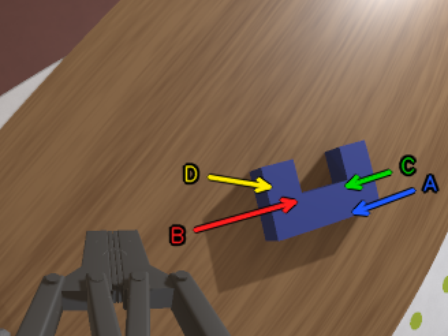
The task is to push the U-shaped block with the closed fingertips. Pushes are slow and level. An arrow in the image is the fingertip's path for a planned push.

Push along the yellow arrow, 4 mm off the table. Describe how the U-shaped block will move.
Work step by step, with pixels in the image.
The push goes from [209, 177] to [268, 186].
In the image, it goes mostly right.
The center of mass is at [319, 194].
The push's line passes through the center of mass.
Pushing right, through the center of mass, slides it with almost no turn.
Answer: It slides along with almost no turn.
